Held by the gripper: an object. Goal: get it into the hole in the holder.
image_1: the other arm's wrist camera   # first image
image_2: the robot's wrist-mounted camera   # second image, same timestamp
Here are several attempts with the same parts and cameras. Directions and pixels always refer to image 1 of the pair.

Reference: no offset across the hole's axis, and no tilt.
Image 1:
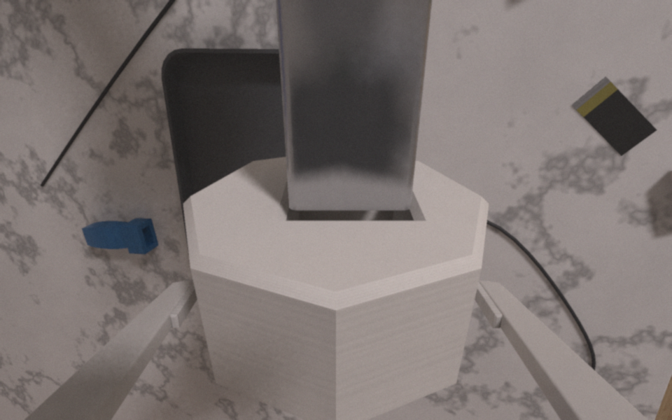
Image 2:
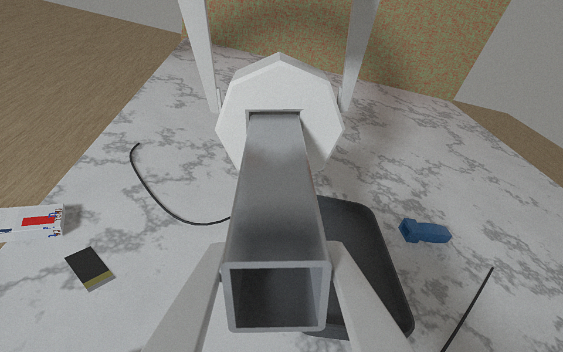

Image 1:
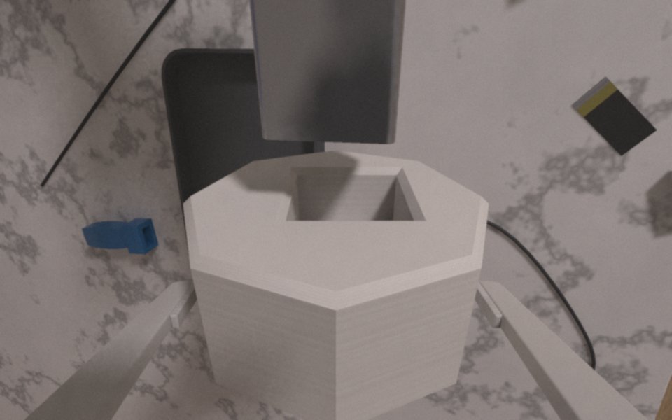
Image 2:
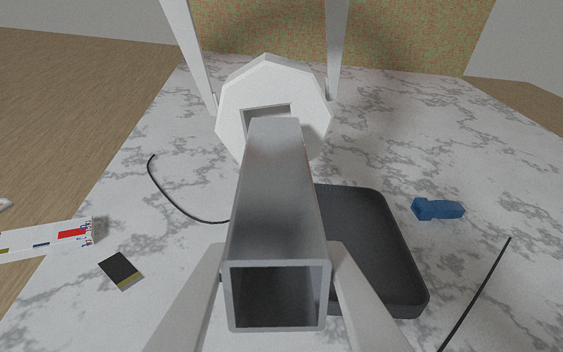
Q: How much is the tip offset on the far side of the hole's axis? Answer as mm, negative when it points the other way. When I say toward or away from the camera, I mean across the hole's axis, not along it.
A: -0.6
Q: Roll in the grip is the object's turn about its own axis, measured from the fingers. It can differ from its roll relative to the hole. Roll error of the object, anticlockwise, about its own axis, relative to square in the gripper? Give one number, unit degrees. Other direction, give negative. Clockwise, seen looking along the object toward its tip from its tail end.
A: 0
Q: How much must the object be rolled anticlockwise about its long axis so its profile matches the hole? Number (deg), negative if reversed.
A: 7
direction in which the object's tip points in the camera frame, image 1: [0.00, 0.88, 0.47]

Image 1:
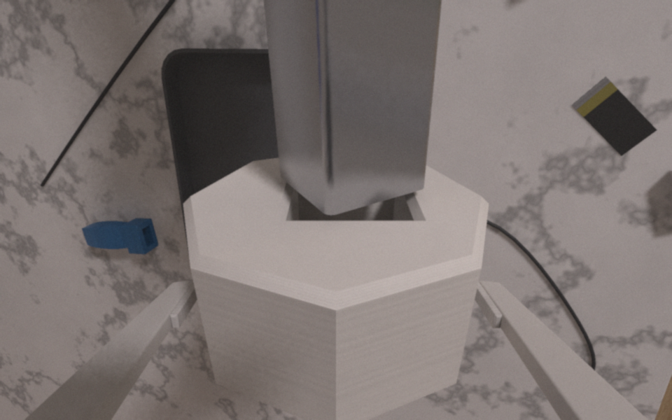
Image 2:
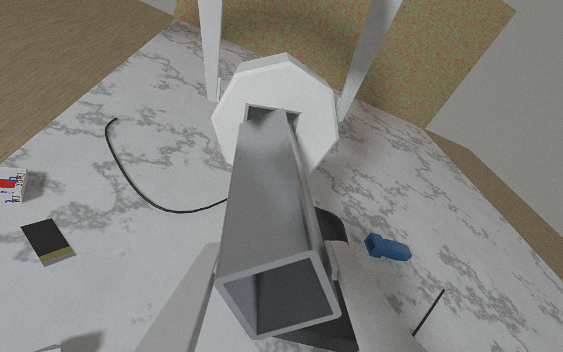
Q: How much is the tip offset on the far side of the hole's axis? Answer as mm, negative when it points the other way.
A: 0.5
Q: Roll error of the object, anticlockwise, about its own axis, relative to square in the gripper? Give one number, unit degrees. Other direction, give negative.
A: 19
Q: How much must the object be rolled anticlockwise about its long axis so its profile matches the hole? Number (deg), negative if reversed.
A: -30
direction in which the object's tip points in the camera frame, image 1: [0.02, 0.89, 0.46]
